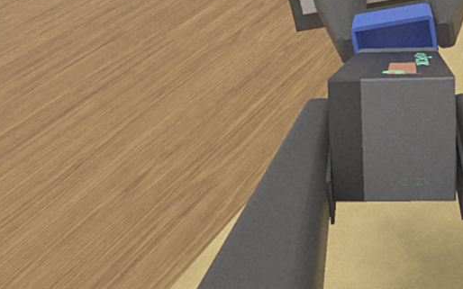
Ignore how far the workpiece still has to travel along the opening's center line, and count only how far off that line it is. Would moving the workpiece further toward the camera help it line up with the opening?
Yes
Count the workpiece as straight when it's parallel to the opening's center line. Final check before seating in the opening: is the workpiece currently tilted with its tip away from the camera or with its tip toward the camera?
It is tilted with its tip 15° away from the camera.
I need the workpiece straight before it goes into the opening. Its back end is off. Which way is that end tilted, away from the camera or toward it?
Toward the camera.
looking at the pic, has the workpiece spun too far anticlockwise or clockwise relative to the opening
clockwise
